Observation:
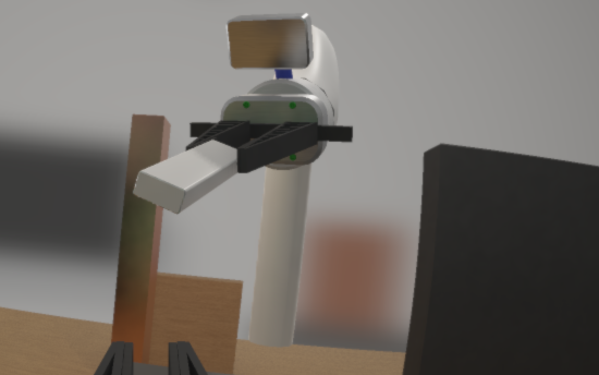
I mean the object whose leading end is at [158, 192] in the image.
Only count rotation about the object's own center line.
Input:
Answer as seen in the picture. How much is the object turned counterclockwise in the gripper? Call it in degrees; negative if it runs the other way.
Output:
-20
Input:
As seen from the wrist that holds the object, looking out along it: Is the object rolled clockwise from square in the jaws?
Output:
No
